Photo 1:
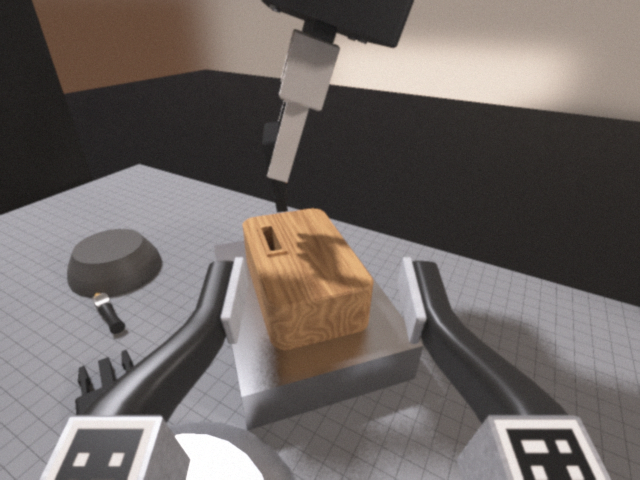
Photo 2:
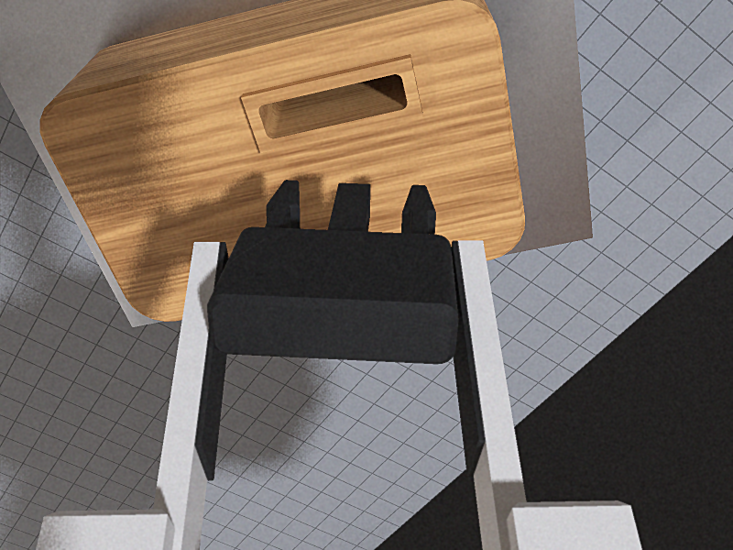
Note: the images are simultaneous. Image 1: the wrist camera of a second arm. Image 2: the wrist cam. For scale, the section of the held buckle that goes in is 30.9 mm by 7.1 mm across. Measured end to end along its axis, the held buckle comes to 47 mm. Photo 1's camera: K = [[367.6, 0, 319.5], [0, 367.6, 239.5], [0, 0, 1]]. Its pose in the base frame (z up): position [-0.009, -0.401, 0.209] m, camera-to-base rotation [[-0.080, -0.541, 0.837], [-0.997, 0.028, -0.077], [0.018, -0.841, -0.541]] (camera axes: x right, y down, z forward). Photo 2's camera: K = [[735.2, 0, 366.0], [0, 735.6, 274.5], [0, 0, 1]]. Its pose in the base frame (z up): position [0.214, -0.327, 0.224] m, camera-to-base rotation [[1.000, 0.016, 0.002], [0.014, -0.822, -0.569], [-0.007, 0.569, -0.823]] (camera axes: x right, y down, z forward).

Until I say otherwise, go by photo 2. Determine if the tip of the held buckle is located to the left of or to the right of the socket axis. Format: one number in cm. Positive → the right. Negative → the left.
0.59

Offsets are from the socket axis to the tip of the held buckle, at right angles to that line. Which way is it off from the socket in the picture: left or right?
Right

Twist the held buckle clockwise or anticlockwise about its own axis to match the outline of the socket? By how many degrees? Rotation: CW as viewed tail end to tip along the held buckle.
14.6° anticlockwise

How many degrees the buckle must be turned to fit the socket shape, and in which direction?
14.6° counterclockwise

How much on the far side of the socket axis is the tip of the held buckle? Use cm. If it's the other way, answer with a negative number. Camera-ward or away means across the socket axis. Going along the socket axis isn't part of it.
0.83

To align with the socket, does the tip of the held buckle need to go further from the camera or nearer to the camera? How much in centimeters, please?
0.83 cm nearer

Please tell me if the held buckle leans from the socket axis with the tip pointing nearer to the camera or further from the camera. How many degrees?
5.6° further

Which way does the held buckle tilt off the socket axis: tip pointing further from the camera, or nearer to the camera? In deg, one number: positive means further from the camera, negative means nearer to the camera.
5.6

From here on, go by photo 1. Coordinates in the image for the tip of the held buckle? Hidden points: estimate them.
(282, 201)

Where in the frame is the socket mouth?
(271, 237)

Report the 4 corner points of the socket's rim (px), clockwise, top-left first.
(260, 227), (271, 225), (282, 249), (270, 251)

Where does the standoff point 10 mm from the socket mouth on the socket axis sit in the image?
(270, 225)

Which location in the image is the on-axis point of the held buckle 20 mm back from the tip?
(278, 173)

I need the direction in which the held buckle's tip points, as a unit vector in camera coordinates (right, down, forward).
[0.08, 0.81, 0.59]

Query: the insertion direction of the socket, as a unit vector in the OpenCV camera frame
[-0.02, 0.84, 0.54]

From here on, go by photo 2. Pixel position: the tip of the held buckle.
(354, 199)

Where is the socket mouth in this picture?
(332, 107)

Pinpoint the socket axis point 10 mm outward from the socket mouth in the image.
(330, 125)

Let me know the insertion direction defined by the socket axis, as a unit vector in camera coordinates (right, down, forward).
[0.01, -0.57, 0.82]

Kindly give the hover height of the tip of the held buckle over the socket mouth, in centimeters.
2.52

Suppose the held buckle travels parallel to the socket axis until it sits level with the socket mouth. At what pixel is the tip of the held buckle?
(356, 144)

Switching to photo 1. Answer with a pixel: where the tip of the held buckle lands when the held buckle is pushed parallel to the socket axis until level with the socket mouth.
(283, 233)

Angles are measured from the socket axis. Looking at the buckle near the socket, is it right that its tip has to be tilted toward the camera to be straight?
Yes
